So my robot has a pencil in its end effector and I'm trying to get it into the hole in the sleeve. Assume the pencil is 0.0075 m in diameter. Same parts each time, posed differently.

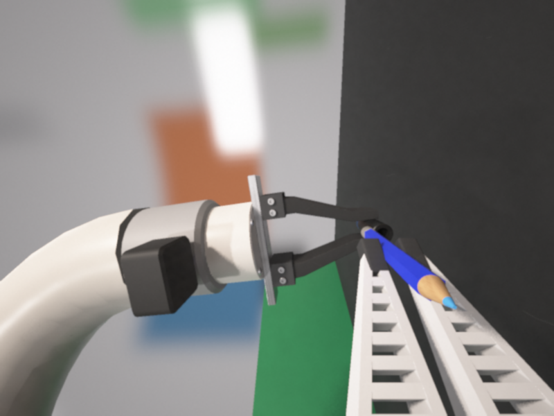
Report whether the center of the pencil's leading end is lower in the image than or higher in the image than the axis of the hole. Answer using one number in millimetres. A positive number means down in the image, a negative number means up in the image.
-1

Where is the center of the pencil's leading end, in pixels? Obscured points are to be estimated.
(367, 232)

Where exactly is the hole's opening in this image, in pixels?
(382, 234)

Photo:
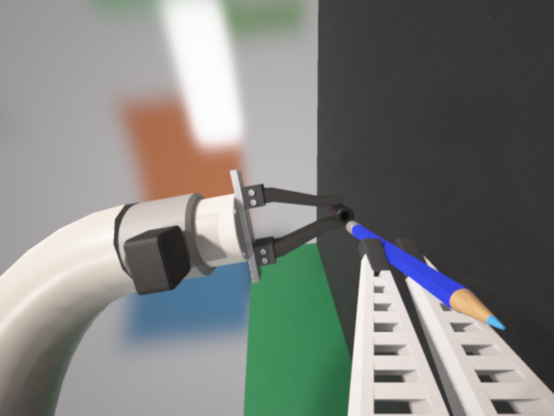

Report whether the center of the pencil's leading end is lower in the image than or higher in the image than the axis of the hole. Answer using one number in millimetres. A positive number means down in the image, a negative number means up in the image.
1

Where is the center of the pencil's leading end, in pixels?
(351, 226)

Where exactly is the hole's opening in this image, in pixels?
(345, 216)
